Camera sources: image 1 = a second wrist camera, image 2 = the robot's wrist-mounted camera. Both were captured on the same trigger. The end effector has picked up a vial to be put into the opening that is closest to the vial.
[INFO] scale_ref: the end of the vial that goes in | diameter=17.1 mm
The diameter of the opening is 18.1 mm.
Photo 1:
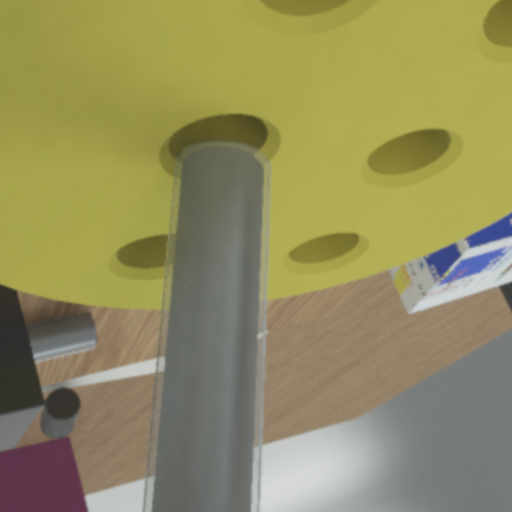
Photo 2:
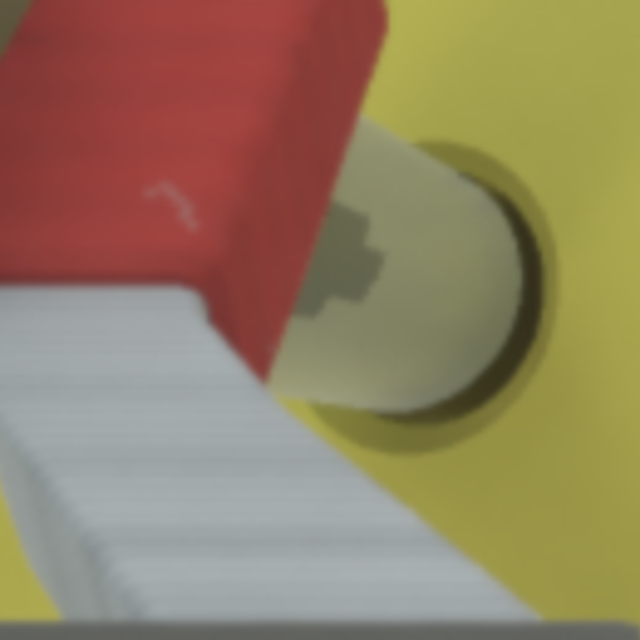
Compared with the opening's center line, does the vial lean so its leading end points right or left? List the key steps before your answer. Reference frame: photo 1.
Leading end at x=223, y=160
50 mm back along its center line: x=205, y=448
If it were straight, that would be at x=284, y=435
The difference has a component of 80.1 px left
At about 6.67 px/mm, that's 80.1 / 6.67 = 12.0 mm
Its rear end leans asin(12.0 / 50) = 14° that way, so its leading end points right
So: right
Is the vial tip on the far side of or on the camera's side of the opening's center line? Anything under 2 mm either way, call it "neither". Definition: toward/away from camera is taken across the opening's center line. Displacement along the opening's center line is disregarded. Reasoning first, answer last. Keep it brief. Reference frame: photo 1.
Photo 1: leading end at x=223, y=160, opening at x=221, y=150
Photo 2: leading end at x=404, y=287, opening at x=417, y=294
Let g be the gap along the axis, d the offset away from photo 1's camera, and s the offset to the right in photo 1
s ≈ 0.1 mm
In photo 1 it looks 1.9 mm out along the axis: 0.84 g + 0.54 d = 1.9
In photo 2 it looks -0.4 mm across the axis (down is positive): -1.0 d + 0.05 s = -0.4
Solving: g = 2.0 mm, d = 0.4 mm
So: neither
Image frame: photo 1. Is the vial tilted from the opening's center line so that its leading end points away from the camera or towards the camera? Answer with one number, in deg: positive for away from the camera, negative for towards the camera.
-2
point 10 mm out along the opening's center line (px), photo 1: x=231, y=197
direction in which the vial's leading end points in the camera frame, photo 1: [-0.01, -0.90, 0.43]
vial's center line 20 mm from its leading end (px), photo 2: x=332, y=261
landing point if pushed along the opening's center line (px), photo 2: x=417, y=288
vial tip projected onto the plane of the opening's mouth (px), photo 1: x=221, y=151
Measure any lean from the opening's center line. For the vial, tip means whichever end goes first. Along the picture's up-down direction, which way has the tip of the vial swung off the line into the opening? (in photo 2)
Downward
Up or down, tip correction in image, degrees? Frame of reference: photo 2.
Up 3°
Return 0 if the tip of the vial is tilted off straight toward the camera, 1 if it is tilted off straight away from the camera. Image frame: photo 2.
1
